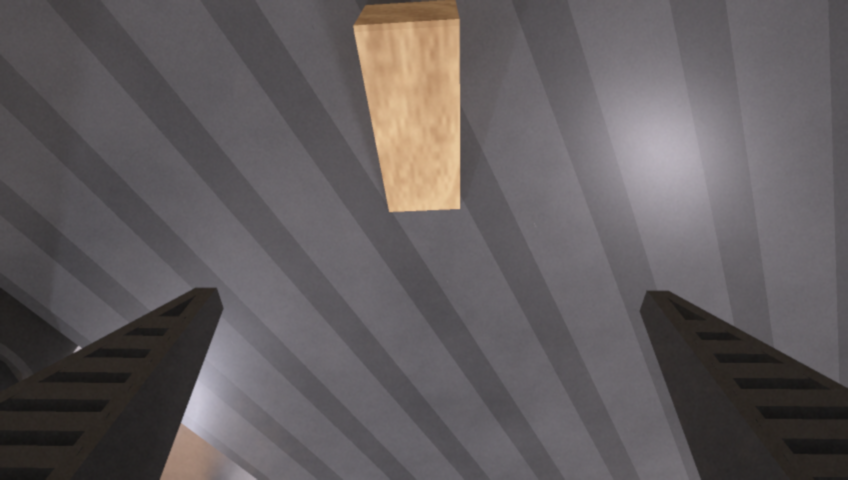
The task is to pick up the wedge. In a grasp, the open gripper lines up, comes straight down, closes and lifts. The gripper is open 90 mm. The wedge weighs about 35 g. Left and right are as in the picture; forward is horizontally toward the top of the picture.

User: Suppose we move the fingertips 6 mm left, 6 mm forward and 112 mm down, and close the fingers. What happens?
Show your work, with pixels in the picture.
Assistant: Open fingertips: (302, 93) and (531, 93)
Their height above the table: 11 mm
Way in: clear.
The fingers overlap it by 14 mm from their tips.
Width at the pads: 34 mm
Once gripped, the pads press on it head-on.
Weight: about 35 g
Center of mass: (415, 98), 2 mm horizontally from the middle of where it's gripped
The pads can hold that.
Answer: It's held firmly, and lifts cleanly.
